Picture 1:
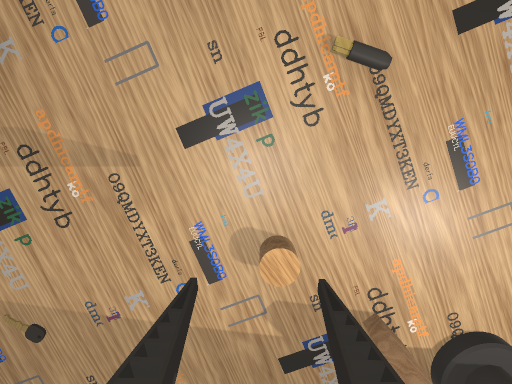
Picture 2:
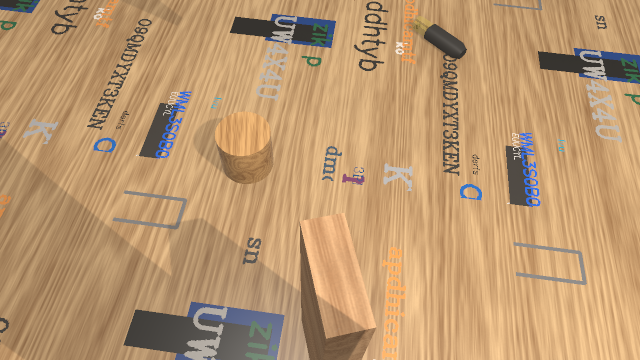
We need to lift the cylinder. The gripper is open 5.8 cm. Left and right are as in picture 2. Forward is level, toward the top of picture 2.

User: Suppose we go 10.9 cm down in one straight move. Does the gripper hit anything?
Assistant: No
